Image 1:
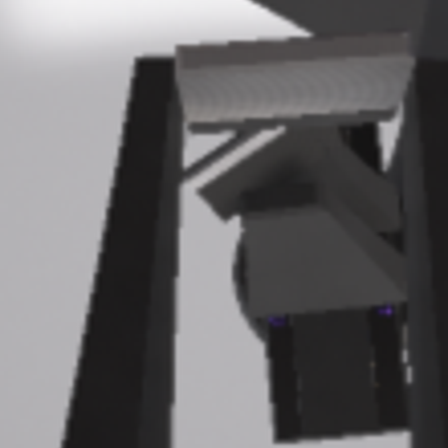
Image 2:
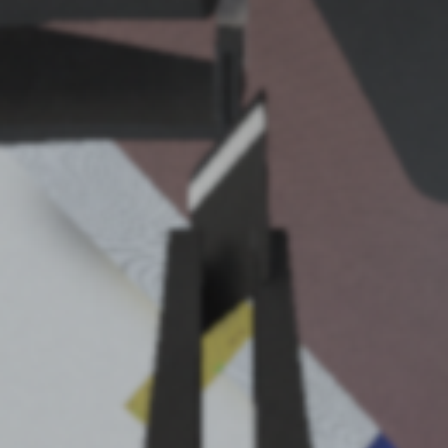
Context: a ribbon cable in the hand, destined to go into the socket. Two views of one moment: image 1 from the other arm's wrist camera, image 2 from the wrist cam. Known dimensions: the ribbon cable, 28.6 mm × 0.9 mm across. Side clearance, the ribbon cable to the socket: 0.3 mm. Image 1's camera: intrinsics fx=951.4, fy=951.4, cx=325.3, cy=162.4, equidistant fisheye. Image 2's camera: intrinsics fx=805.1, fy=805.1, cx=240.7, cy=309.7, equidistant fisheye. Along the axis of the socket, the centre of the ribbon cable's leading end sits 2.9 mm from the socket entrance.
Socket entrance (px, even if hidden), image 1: [291, 114]
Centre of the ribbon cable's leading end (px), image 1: [252, 125]
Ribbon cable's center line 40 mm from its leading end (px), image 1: [282, 182]
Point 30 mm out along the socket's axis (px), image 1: [288, 171]
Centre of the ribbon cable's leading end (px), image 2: [225, 132]
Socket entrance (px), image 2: [228, 101]
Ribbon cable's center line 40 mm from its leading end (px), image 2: [225, 316]
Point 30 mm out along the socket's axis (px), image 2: [219, 245]
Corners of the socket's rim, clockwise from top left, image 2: [224, 52], [232, 53], [232, 143], [225, 143]
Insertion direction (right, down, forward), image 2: [0.05, -0.93, 0.35]
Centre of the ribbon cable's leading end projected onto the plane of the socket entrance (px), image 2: [226, 120]
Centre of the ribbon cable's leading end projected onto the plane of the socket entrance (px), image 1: [252, 119]
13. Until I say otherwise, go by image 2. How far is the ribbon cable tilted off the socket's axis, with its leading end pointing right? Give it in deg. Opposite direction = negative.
-3
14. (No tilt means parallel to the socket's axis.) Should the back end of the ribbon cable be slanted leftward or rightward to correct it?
It should be slanted leftward.
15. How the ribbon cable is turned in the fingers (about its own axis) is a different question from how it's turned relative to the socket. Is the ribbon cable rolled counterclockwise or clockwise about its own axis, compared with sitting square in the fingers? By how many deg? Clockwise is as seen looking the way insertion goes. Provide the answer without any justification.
Clockwise, 29 degrees
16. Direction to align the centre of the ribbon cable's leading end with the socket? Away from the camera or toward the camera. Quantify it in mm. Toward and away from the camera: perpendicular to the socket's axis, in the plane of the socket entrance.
Toward, 6 mm
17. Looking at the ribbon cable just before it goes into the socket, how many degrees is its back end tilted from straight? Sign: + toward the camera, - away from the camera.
+8°
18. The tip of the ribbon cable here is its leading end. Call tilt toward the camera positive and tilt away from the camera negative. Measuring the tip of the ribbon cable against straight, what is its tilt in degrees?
-8°
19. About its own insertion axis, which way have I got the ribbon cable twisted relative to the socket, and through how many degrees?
Clockwise, through 29 degrees.
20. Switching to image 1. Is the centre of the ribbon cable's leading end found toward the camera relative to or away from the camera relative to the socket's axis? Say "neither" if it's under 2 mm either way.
neither
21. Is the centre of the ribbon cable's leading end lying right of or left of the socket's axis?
Left
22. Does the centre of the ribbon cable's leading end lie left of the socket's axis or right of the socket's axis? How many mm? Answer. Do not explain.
Left, 6 mm
